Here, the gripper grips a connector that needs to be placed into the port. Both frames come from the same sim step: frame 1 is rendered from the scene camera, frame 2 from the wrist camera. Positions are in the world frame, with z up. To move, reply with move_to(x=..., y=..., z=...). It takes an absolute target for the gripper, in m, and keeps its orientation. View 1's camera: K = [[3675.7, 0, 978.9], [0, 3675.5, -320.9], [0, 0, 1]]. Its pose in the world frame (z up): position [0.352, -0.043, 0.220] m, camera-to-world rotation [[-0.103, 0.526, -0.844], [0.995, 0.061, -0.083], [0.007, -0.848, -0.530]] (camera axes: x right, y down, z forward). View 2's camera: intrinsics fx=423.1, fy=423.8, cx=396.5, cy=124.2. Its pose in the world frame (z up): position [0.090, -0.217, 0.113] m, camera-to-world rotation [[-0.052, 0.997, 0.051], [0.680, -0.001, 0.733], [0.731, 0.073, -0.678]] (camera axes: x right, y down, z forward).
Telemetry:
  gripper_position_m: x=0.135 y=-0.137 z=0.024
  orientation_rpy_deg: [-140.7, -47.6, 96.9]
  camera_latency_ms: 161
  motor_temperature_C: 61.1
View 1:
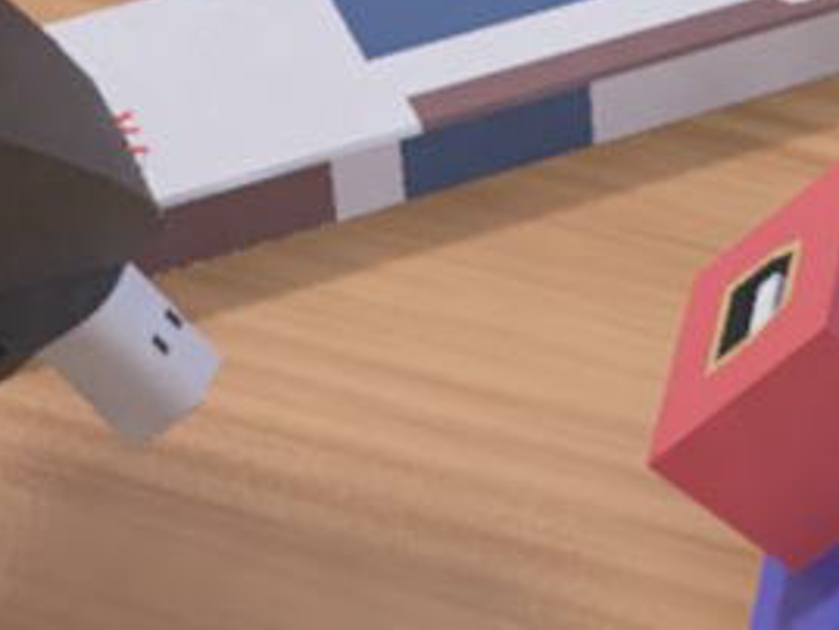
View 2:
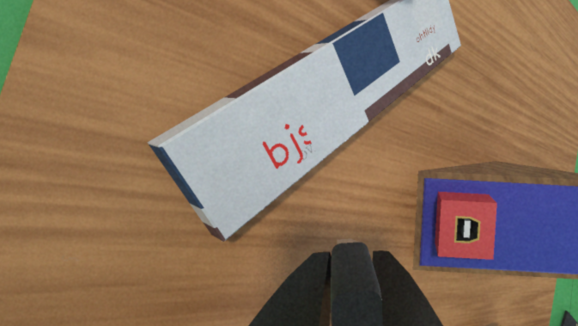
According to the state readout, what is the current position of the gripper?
x=0.135 y=-0.137 z=0.024
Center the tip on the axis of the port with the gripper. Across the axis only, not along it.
move_to(x=0.133, y=-0.109, z=0.055)
